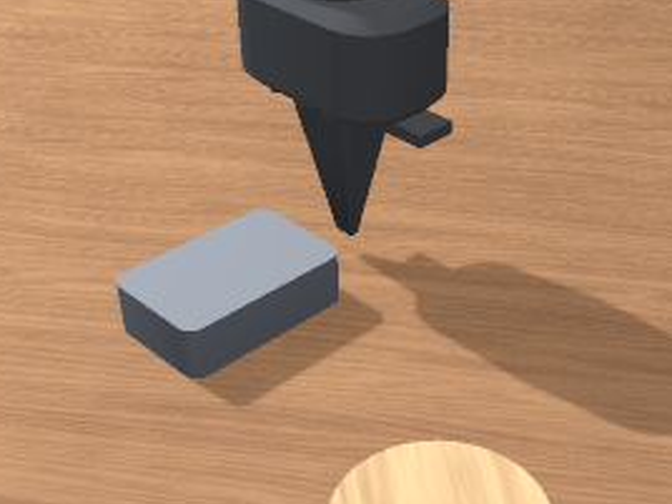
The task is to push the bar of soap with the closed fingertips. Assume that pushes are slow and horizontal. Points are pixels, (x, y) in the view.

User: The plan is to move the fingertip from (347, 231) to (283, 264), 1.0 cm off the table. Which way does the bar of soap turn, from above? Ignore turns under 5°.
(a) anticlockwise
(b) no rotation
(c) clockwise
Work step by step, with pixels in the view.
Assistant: In the view, it goes mostly left.
The center of mass is at (231, 289).
The push's line passes through the center of mass.
Pushing left, through the center of mass, slides it with almost no turn.
Answer: b
